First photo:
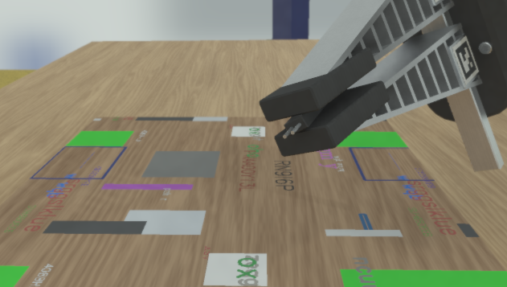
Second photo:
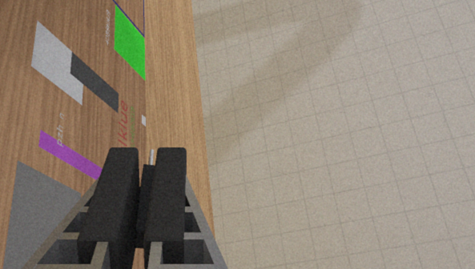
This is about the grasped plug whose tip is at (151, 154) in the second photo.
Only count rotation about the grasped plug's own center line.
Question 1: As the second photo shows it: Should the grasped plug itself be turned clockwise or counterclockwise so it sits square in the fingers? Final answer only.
Counterclockwise
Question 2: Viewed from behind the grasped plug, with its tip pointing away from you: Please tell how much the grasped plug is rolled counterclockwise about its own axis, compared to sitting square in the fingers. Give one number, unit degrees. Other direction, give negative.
-9
